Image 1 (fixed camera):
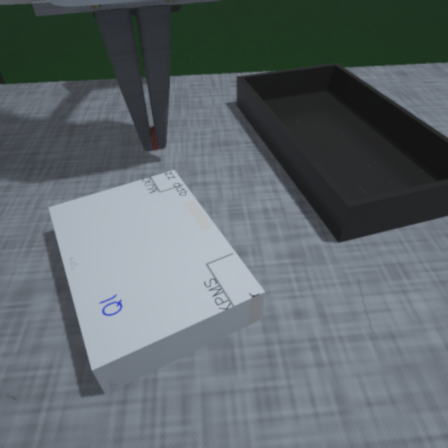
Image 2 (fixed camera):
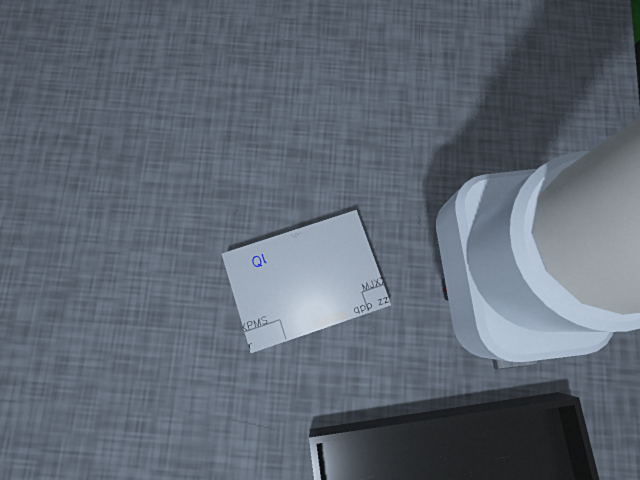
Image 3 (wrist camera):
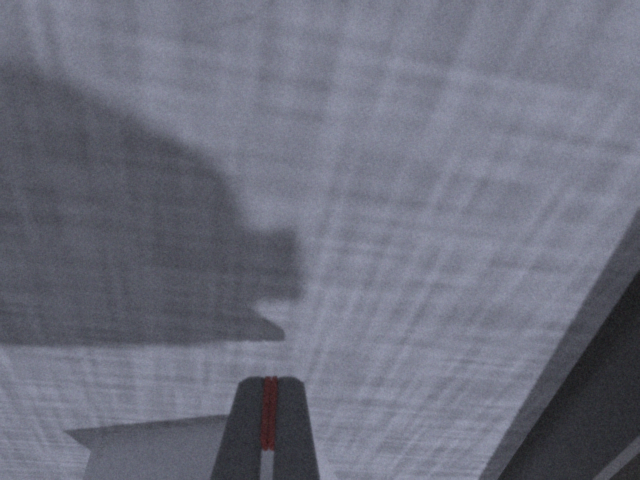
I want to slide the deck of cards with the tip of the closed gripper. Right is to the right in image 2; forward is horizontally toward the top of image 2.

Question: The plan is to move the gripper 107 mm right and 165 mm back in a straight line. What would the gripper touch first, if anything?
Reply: The tray
